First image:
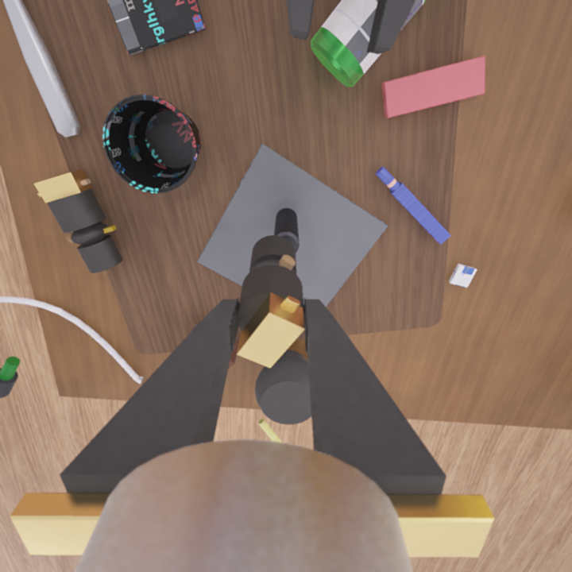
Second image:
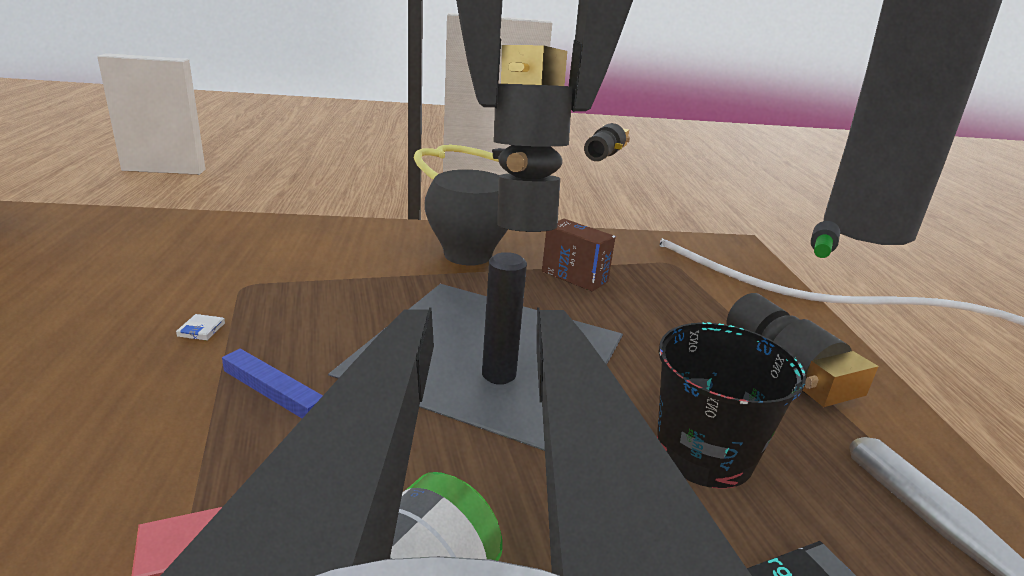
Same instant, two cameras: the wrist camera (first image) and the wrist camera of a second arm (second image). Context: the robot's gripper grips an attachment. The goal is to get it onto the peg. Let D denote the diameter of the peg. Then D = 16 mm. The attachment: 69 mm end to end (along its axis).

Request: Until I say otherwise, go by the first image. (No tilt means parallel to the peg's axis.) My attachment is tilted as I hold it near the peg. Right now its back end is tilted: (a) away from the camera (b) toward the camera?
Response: a
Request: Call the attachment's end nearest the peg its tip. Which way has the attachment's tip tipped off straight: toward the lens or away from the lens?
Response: Toward the lens, by 10°.
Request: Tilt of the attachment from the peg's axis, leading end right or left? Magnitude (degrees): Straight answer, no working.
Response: left, 1 degree
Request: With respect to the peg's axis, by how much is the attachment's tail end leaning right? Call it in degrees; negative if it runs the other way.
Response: 1
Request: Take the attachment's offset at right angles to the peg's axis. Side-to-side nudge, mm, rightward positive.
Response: 6.8 mm
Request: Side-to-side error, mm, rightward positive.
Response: -6.8 mm
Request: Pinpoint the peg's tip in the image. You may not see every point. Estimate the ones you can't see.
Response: (286, 245)
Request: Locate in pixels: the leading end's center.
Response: (273, 254)
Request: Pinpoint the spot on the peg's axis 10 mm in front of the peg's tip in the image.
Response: (286, 251)
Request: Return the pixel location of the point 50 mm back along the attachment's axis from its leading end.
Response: (271, 312)
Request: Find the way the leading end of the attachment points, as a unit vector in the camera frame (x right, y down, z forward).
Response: [0.00, -0.60, 0.80]
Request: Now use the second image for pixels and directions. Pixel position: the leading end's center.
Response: (527, 225)
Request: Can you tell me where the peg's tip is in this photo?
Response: (508, 258)
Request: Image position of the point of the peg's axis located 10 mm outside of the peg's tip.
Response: (510, 236)
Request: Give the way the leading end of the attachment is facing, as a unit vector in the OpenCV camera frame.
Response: [-0.04, 0.96, 0.29]
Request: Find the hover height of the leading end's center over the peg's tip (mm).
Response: 15.0 mm
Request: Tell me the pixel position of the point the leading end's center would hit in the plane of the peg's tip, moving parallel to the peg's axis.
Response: (524, 258)
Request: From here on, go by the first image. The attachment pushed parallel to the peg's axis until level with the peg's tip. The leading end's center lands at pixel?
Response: (274, 245)
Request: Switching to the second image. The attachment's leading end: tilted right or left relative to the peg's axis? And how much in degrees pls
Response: right, 2 degrees
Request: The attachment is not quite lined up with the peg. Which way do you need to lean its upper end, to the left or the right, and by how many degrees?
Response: To the right, 2°
